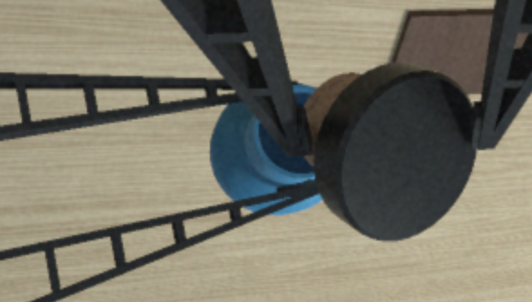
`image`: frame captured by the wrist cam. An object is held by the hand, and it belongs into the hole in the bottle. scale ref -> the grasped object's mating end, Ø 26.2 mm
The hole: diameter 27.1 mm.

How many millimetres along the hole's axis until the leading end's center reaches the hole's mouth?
Unclear when looking along the axis: about 59 to 84 mm. A look from the side would settle it.
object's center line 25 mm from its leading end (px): (410, 157)
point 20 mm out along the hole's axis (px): (314, 121)
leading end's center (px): (344, 123)
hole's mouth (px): (302, 131)
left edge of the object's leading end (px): (298, 126)
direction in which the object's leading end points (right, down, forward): [-0.61, -0.25, 0.75]
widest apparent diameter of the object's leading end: 105 px
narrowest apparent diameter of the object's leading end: 84 px
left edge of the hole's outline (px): (258, 129)
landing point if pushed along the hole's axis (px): (293, 155)
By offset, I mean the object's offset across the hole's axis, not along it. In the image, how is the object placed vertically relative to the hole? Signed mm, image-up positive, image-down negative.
-8 mm
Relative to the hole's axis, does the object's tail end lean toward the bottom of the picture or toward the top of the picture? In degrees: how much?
down, 23°
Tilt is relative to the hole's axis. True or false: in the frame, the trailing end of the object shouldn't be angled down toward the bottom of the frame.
True
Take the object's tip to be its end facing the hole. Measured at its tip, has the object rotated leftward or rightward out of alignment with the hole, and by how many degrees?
Leftward, 21°
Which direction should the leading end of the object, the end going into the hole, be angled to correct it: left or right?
right
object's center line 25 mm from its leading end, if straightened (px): (373, 105)
